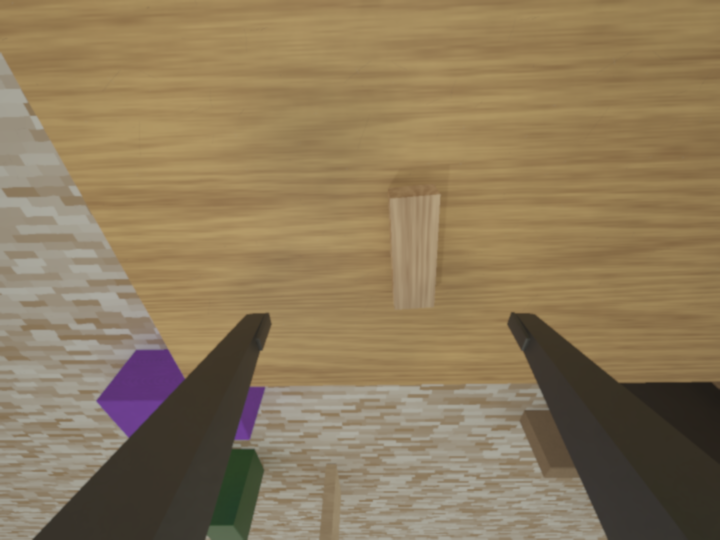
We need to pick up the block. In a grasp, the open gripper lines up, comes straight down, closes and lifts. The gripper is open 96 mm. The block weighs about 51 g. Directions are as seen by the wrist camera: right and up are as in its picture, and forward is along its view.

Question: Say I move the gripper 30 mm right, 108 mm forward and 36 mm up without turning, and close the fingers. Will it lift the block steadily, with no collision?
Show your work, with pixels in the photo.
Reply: Open fingertips: (351, 248) and (478, 248)
Their height above the table: 32 mm
Way in: clear.
Between the pads: nothing. They close 9 mm short of it.
Answer: No.

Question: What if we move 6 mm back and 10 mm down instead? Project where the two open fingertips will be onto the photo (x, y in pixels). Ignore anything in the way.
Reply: (266, 345) and (515, 345)

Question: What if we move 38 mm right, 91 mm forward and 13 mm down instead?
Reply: (363, 316) and (499, 316)

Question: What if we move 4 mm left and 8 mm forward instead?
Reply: (266, 315) and (489, 314)

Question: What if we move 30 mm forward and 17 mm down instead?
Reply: (288, 342) and (479, 342)
